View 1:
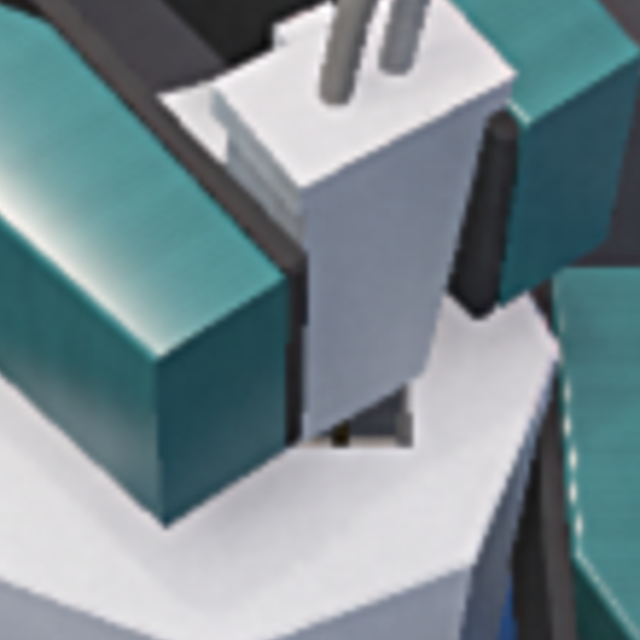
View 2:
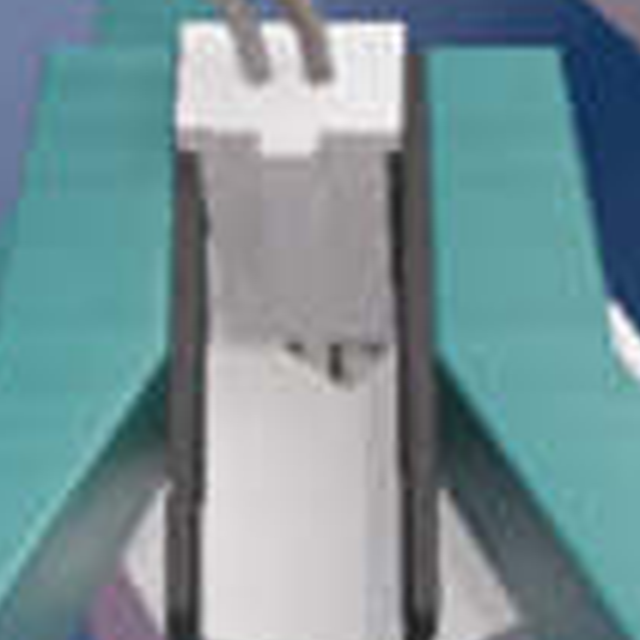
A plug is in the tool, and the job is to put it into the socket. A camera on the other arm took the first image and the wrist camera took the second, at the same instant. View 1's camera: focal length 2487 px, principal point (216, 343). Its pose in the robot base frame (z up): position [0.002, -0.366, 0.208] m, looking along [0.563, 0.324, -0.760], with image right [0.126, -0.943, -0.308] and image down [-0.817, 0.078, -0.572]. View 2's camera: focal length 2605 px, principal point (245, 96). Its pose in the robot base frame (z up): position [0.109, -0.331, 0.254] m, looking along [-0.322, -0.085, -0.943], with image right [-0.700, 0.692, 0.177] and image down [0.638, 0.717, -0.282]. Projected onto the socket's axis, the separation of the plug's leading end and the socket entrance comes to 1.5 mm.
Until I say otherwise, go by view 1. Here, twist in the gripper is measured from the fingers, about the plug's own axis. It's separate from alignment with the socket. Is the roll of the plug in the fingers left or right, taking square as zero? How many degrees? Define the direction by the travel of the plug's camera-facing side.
left, 2°
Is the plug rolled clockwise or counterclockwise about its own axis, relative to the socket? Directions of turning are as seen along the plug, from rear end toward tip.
counterclockwise
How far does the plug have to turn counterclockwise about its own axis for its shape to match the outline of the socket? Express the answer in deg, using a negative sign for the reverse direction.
-34
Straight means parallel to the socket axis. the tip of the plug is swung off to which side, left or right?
left
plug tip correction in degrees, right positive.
3
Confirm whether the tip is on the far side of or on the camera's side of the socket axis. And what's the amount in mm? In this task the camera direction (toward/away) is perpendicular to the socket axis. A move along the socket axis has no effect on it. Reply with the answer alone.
far side, 0.1 mm
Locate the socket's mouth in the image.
(312, 396)
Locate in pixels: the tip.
(313, 378)
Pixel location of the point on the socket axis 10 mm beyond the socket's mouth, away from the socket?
(320, 278)
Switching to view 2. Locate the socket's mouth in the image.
(314, 310)
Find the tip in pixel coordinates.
(313, 299)
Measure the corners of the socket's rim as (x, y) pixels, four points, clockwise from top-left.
(278, 228), (414, 317), (351, 394), (215, 303)
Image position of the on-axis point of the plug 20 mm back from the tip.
(292, 104)
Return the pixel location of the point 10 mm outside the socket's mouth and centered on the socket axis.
(313, 226)
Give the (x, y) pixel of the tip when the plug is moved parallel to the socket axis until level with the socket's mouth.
(313, 311)
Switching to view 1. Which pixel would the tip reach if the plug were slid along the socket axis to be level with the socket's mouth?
(312, 395)
